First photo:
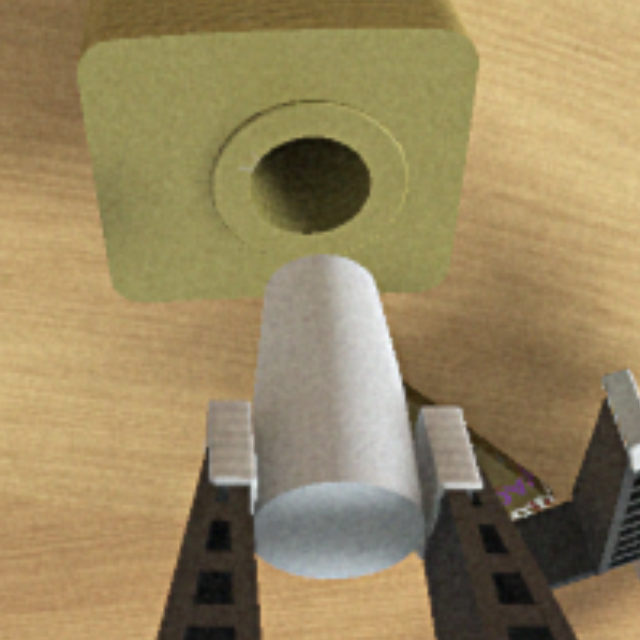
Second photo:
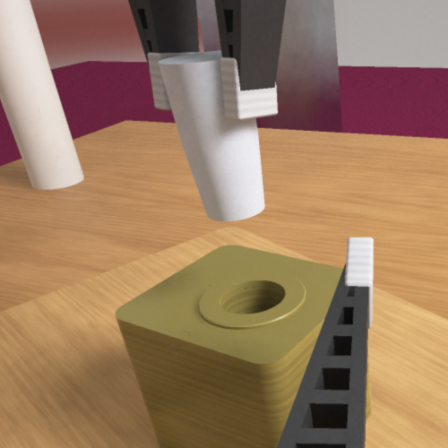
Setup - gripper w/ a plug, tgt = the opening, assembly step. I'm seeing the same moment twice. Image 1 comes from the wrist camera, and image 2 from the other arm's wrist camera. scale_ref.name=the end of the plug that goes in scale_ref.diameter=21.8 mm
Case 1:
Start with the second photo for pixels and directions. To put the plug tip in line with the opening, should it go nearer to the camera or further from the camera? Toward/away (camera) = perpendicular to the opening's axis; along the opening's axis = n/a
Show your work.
The second photo: tip at [236, 210], opening at [252, 296]
The first photo: tip at [320, 297], opening at [310, 187]
Let g be the gap along the axis, d the offset away from the second photo's camera, and s the offset to the right in the second photo
s ≈ -0.3 mm
In the second photo it looks 27.2 mm out along the axis: 0.87 g + 0.49 d = 27.2
In the first photo it looks 17.3 mm out along the axis: 0.6 g - 0.66 d - 0.45 s = 17.3
Solving: g = 30.4 mm, d = 1.6 mm
=> Nearer
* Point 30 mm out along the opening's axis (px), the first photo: [328, 299]
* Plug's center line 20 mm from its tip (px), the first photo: [328, 392]
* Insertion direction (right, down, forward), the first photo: [0.01, -0.82, 0.57]
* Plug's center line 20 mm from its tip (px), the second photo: [221, 145]
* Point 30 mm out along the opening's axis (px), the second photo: [237, 213]
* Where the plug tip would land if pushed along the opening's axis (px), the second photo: [251, 294]
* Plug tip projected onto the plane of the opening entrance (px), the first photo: [302, 183]
